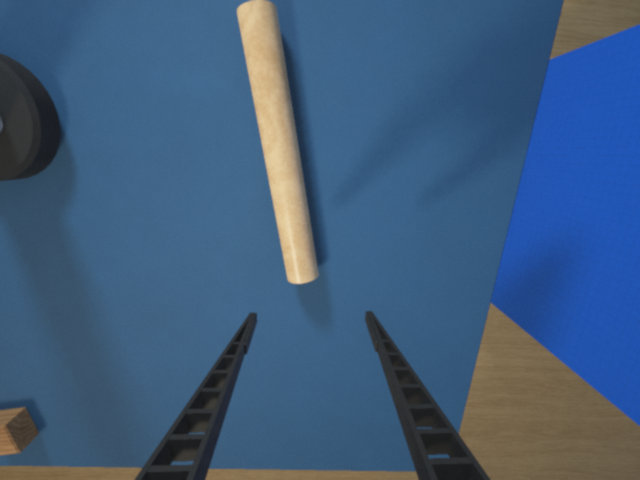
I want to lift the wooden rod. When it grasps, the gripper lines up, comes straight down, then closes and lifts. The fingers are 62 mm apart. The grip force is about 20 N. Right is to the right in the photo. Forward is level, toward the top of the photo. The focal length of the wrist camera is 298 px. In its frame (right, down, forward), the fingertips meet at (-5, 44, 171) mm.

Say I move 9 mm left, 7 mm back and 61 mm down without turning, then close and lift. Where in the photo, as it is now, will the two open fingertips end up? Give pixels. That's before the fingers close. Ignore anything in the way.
(259, 284) and (339, 283)

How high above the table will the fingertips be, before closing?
31 mm

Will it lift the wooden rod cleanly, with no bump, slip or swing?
No.

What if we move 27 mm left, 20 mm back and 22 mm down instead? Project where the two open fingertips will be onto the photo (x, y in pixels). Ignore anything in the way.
(223, 327) and (317, 325)

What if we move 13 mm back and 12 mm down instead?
(262, 325) and (361, 324)

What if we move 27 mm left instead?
(208, 317) and (317, 316)

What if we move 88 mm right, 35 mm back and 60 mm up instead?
(447, 463) and (591, 459)
